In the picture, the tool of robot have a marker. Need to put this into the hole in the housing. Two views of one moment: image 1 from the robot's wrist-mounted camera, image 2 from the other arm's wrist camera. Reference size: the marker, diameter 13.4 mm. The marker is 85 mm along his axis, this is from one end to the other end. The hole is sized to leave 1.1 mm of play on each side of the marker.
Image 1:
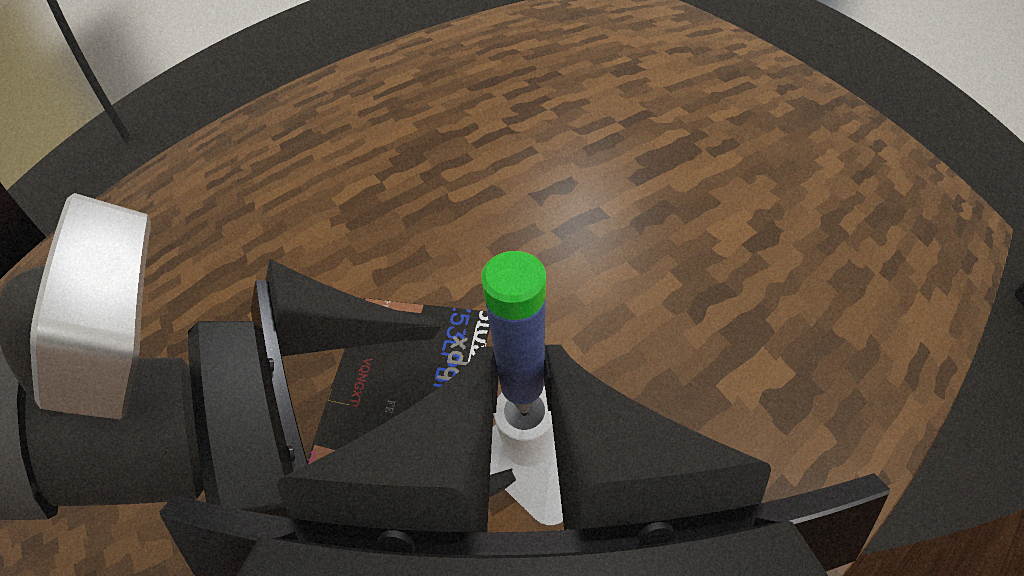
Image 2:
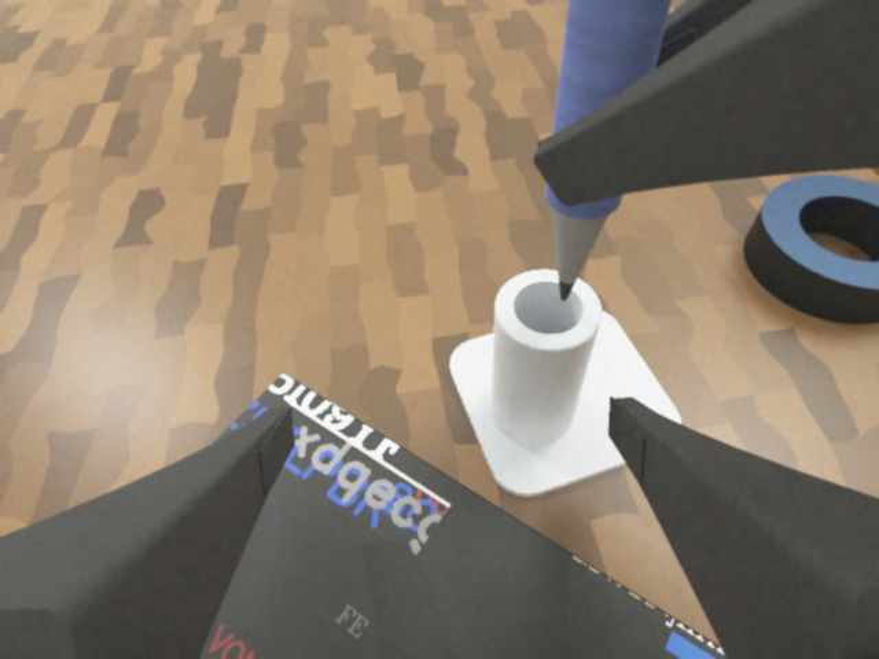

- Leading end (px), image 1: (524, 414)
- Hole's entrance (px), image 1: (524, 410)
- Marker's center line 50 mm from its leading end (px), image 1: (519, 352)
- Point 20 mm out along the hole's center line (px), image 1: (522, 390)
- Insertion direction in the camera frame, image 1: [0.06, 0.58, 0.81]
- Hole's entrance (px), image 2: (548, 306)
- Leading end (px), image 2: (563, 298)
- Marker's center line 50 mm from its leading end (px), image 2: (605, 73)
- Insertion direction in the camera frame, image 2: [0.04, 0.62, 0.79]
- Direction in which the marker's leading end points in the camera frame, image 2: [0.04, 0.63, 0.78]
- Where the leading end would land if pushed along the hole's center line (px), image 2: (561, 310)
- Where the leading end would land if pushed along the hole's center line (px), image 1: (524, 418)
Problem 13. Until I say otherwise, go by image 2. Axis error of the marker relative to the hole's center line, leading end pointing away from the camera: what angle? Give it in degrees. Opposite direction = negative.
-1
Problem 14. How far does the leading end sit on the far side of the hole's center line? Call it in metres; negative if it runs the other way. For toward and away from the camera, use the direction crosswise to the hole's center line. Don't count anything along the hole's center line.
-0.0005
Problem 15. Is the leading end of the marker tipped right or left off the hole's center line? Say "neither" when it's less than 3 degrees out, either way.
neither
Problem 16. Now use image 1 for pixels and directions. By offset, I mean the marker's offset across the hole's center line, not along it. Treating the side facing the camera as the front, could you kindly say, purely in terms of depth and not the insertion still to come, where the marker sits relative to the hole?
In front of it
